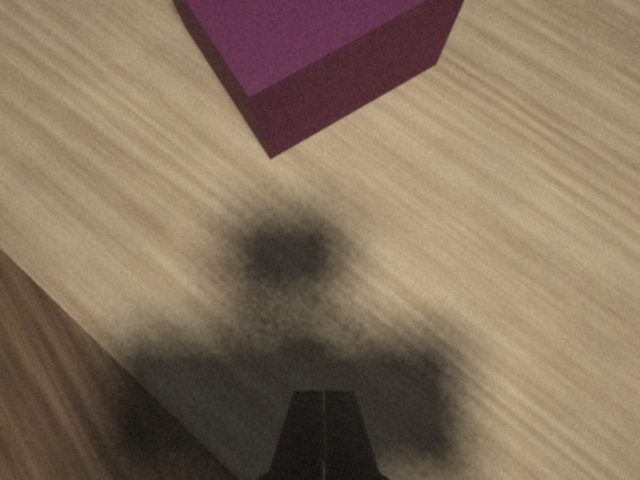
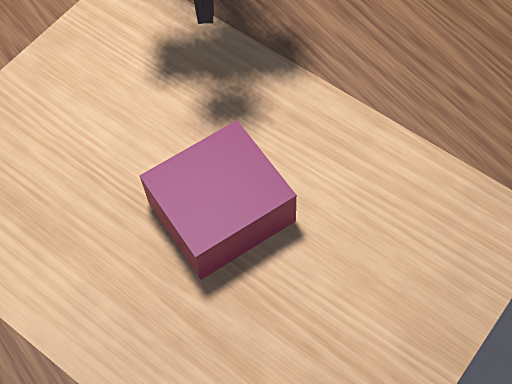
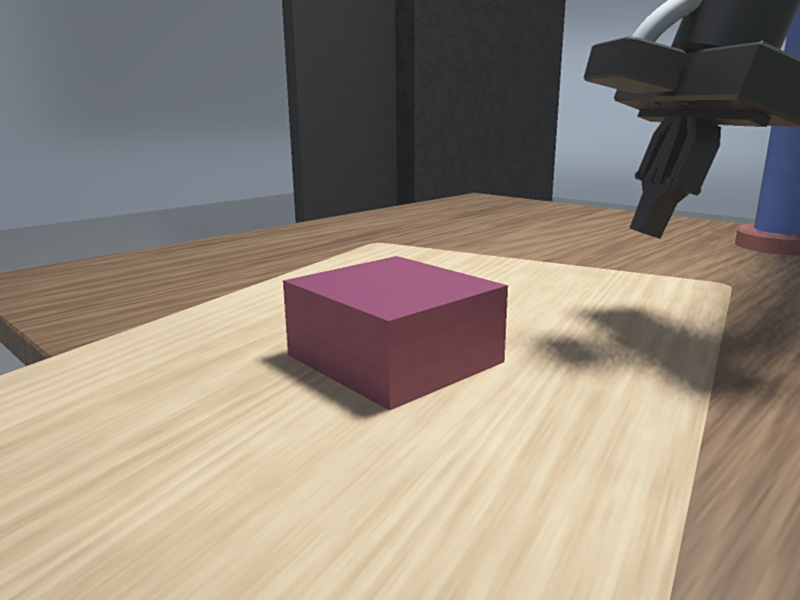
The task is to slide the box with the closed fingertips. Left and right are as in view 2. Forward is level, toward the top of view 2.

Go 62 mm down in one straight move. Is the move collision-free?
Yes
